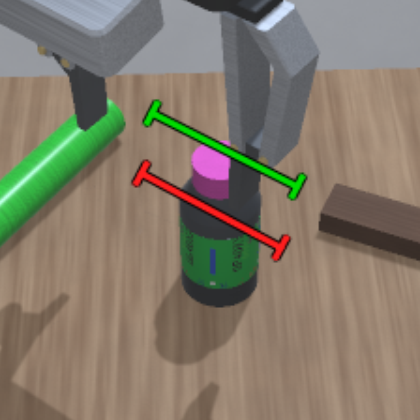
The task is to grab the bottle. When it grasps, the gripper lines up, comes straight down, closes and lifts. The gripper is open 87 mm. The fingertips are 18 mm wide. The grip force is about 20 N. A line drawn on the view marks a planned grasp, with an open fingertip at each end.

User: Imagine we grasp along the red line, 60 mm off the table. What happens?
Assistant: It's held firmly, and lifts cleanly.
